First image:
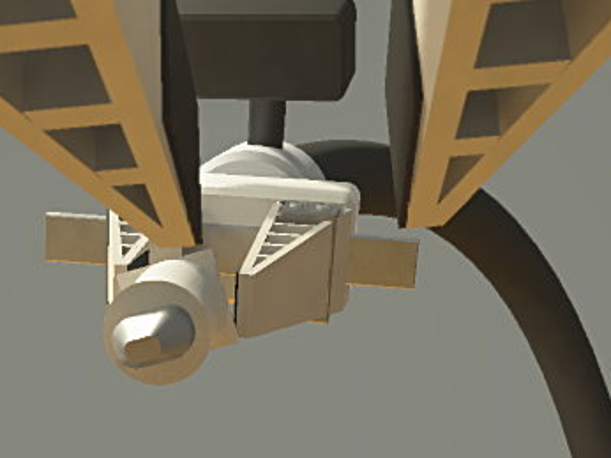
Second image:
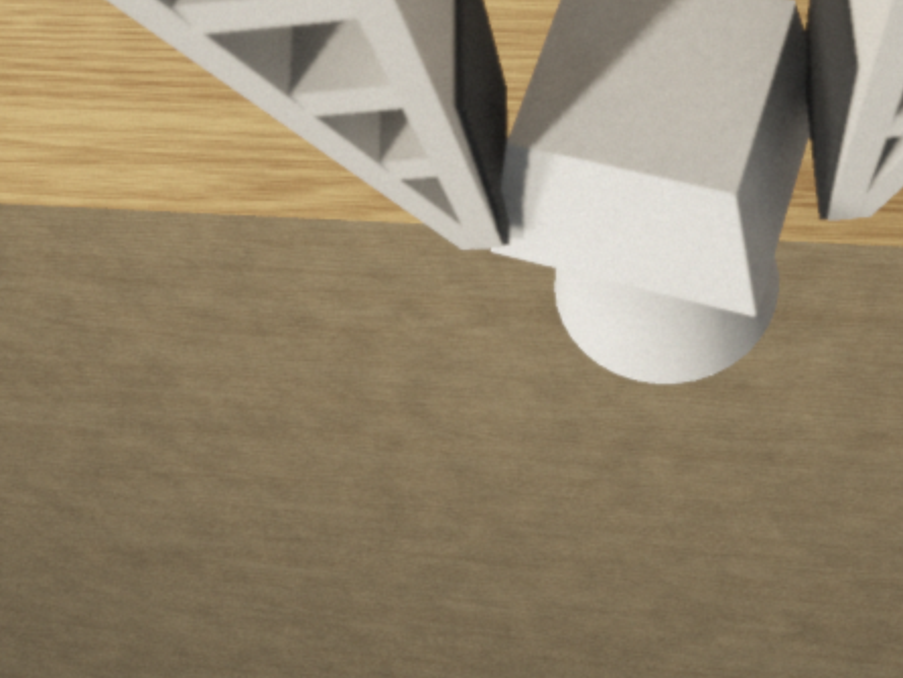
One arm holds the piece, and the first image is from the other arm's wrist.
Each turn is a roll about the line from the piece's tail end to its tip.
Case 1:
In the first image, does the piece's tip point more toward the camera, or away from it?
toward
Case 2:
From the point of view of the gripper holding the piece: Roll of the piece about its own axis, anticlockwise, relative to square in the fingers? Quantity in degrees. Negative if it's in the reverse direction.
-20
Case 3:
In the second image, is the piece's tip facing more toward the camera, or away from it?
away
